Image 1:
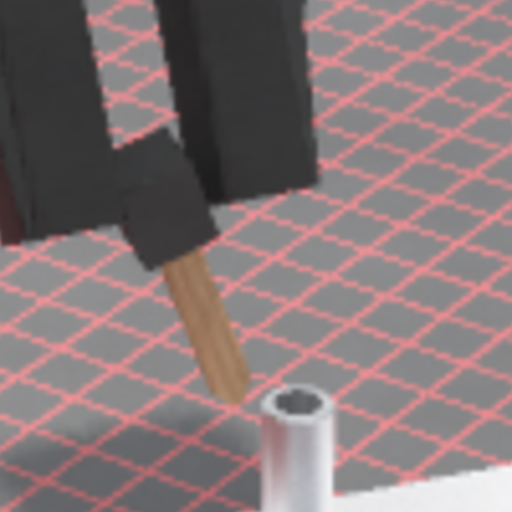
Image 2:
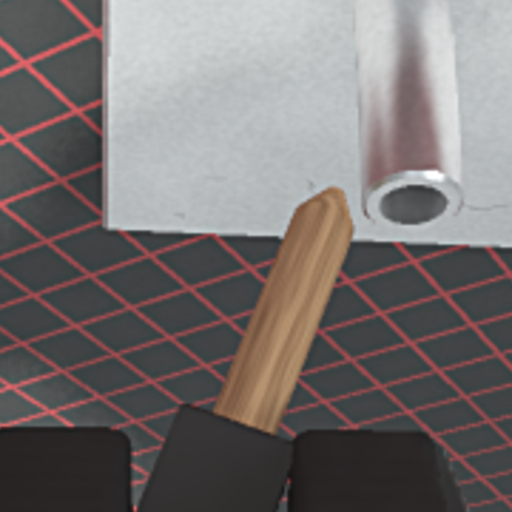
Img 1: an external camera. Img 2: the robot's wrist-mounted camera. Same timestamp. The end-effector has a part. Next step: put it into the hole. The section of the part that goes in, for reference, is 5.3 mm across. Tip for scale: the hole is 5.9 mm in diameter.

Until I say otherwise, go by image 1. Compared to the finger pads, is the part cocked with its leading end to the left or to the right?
right
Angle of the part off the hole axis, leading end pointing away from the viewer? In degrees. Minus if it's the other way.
+8
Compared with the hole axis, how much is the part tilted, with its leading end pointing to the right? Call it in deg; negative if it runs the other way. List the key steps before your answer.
Leading end at [238, 401]
30 mm back along its center line: [159, 205]
If it were straight, that would be at [239, 176]
The difference has a component of 79.5 px to the left
At about 8.75 px/mm, that's 79.5 / 8.75 = 9.1 mm
Its rear end leans asin(9.1 / 30) = 18° that way, so its leading end points to the right
Answer: +18
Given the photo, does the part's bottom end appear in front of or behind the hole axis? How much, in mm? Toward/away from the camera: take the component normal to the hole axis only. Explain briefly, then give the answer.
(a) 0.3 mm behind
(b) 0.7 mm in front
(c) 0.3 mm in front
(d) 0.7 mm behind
Image 1: leading end at [238, 401], hole at [298, 402]
Image 2: leading end at [335, 192], hole at [412, 205]
Let g be the gap along the axis, d the offset away from image 1's camera, and s the offset to the right in image 1
s ≈ -7.1 mm
In image 1 it looks 0.0 mm out along the axis: 0.86 g + 0.51 d = 0.0
In image 2 it looks -1.5 mm out along the axis: 0.82 g - 0.48 d + 0.3 s = -1.5
Solving: g = 0.4 mm, d = -0.7 mm
Answer: b
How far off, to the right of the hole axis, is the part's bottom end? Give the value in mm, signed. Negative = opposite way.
-7.1
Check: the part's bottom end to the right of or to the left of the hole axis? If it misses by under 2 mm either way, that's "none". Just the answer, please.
left
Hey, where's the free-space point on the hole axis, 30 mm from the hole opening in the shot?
[301, 178]
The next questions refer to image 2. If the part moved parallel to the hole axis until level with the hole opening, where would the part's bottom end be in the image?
[335, 188]
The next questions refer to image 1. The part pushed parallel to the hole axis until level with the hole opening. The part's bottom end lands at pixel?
[238, 404]
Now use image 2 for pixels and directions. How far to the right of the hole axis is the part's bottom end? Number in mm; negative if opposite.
-6.5
